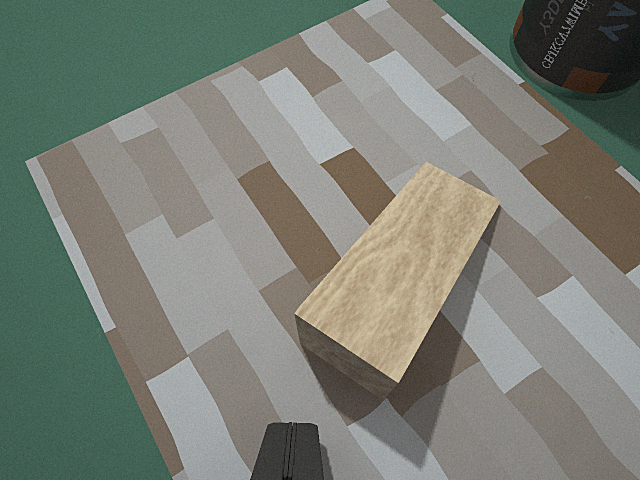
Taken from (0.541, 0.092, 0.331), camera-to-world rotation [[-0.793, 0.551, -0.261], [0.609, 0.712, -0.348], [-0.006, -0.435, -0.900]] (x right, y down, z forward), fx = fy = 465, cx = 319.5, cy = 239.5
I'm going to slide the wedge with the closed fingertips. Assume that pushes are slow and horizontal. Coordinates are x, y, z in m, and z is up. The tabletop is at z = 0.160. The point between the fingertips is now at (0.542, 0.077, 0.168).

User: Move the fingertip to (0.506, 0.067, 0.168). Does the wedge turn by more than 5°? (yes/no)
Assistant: no
